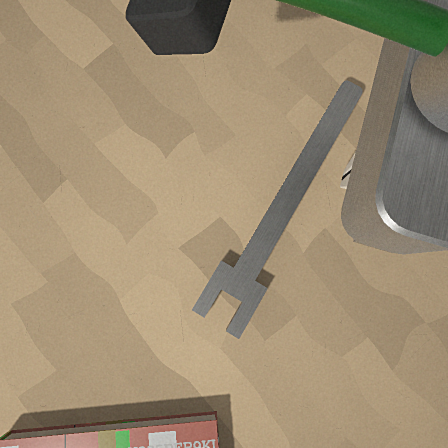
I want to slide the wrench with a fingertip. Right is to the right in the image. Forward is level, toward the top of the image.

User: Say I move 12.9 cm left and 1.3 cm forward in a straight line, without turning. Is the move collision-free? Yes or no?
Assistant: No
